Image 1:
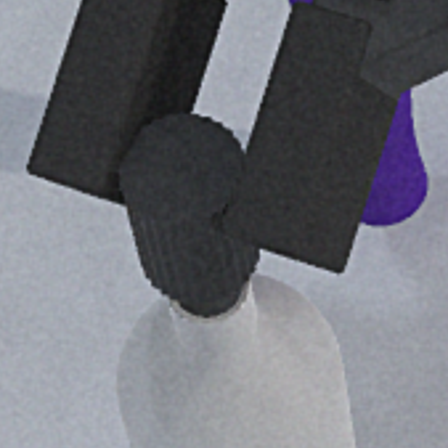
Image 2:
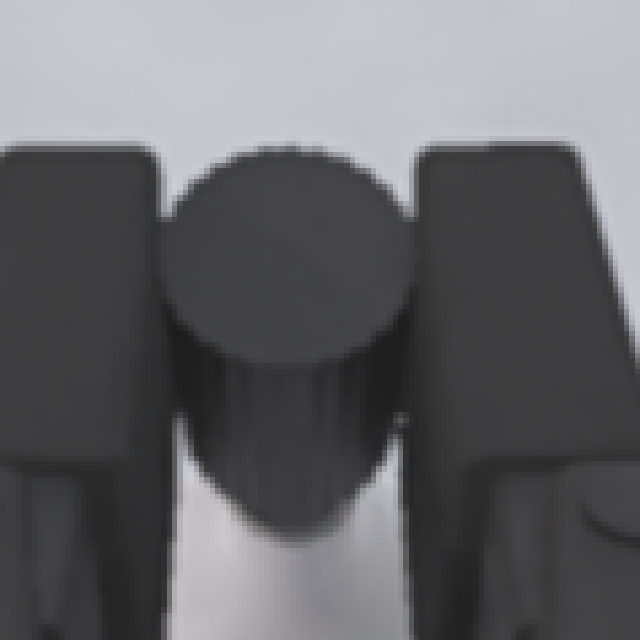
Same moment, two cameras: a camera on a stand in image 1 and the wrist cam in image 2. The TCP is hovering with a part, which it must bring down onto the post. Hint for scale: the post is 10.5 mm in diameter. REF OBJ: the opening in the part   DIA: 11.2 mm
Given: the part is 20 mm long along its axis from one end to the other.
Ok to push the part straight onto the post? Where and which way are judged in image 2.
Yes. It's lined up and straight, so push it straight on.
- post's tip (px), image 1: [208, 286]
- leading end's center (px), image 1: [200, 249]
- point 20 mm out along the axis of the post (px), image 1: [190, 208]
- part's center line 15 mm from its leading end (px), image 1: [186, 189]
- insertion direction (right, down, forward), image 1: [0.06, 0.55, 0.83]
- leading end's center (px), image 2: [289, 418]
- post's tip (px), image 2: [290, 478]
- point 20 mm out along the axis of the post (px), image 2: [290, 338]
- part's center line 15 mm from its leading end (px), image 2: [287, 299]
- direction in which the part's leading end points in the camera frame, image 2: [0.01, 0.43, 0.90]
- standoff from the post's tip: 9.5 mm
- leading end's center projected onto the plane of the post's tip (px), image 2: [289, 479]
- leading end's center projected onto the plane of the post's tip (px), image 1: [208, 286]
